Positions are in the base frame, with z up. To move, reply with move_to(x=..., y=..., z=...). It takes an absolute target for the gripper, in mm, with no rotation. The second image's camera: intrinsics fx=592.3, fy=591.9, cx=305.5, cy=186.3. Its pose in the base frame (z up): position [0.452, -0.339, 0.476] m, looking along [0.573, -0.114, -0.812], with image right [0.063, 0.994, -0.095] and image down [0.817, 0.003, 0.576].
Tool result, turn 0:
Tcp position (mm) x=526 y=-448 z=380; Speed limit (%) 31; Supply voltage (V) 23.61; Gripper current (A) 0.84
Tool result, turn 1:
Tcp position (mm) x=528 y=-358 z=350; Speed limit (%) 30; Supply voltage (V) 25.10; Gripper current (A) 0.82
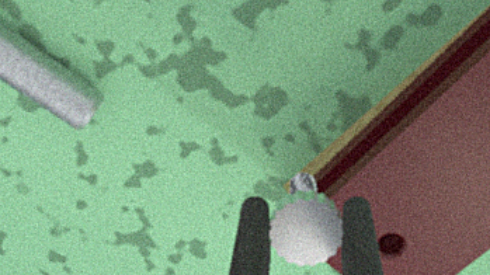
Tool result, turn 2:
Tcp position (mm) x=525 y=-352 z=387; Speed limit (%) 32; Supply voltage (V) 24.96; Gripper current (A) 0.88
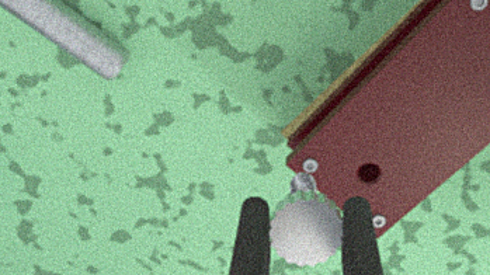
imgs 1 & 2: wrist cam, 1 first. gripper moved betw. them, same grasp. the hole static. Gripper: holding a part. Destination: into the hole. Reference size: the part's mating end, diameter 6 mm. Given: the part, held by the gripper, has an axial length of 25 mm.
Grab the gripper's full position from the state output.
x=525 y=-352 z=387
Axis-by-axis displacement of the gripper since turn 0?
x=-1 y=96 z=7
